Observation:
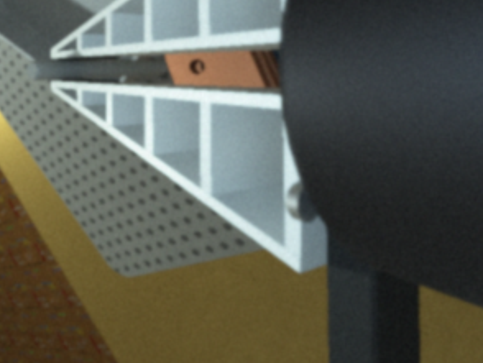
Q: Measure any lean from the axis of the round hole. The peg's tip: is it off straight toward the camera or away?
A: Toward, by 4°.
